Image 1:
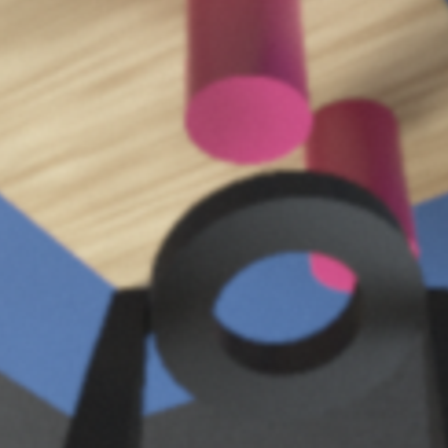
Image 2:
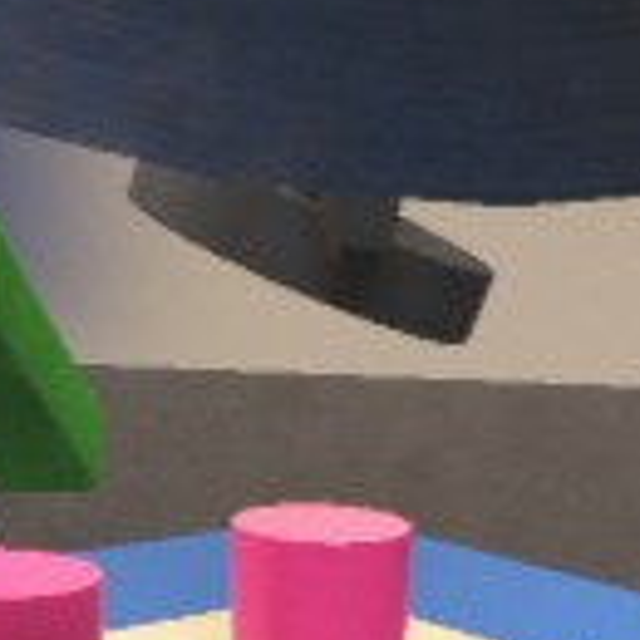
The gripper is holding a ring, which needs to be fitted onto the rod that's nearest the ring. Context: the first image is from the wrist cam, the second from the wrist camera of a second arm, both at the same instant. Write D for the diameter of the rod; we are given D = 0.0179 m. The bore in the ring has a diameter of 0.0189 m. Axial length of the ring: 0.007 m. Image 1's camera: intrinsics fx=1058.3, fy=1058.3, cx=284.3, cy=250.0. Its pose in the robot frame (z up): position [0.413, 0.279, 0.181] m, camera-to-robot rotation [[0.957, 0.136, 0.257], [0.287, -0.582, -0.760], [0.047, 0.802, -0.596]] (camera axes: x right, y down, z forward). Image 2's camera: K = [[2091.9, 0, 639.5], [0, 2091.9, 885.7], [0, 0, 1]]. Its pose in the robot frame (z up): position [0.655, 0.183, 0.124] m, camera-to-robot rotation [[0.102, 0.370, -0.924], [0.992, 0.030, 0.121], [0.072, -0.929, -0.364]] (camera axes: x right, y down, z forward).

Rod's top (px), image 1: [247, 122]
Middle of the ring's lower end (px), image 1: [281, 283]
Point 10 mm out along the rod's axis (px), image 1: [249, 177]
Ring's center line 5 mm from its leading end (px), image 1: [287, 306]
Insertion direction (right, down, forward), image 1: [-0.05, -0.80, 0.60]
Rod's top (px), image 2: [322, 523]
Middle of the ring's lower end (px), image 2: [300, 269]
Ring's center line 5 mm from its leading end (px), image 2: [319, 219]
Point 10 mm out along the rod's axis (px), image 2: [323, 423]
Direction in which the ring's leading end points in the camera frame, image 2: [-0.41, 0.86, 0.31]
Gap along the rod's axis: 25.0 mm
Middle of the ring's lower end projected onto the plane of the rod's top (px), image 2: [297, 531]
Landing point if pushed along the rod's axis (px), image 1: [273, 138]
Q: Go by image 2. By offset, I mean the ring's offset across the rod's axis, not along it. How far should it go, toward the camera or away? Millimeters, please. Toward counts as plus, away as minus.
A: -4.3 mm
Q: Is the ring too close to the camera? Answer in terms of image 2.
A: Yes.
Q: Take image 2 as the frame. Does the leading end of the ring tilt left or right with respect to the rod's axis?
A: Left
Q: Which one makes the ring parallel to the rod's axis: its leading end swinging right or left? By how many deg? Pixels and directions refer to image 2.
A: Right, 20°
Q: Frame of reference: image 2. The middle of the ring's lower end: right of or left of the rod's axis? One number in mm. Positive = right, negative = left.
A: -2.5
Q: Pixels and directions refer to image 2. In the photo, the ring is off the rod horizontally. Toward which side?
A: The left side
